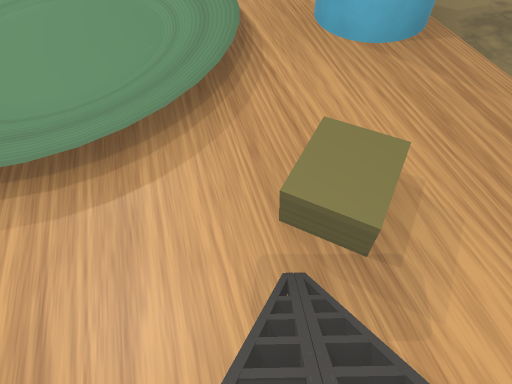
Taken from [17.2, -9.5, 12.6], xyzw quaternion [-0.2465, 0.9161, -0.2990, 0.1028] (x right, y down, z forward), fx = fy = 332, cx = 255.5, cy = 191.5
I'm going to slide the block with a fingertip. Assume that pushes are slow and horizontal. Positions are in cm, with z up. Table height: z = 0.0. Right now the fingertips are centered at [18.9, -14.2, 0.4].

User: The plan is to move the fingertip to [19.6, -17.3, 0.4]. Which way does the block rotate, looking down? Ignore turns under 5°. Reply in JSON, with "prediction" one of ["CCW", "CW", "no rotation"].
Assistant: {"prediction": "CW"}

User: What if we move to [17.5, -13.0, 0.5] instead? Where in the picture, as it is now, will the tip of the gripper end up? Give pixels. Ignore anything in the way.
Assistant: [314, 326]

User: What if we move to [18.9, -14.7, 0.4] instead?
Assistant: [299, 267]

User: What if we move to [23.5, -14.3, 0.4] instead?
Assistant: [200, 225]
